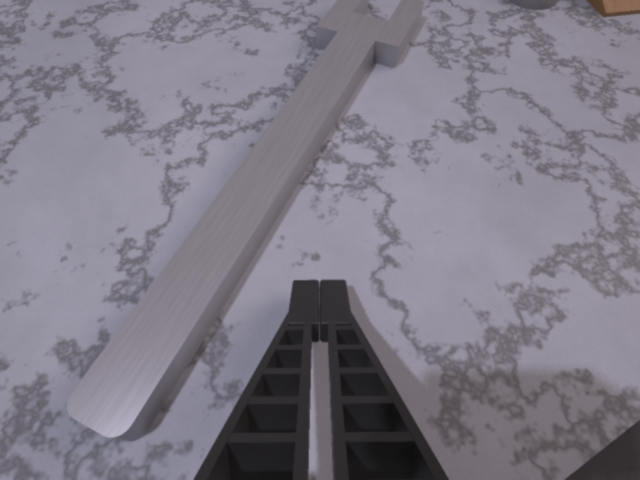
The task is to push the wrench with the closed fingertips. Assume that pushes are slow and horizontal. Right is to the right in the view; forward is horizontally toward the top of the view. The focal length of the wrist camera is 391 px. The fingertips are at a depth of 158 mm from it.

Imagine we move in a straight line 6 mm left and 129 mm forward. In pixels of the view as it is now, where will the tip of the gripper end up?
(308, 84)

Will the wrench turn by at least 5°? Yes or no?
No
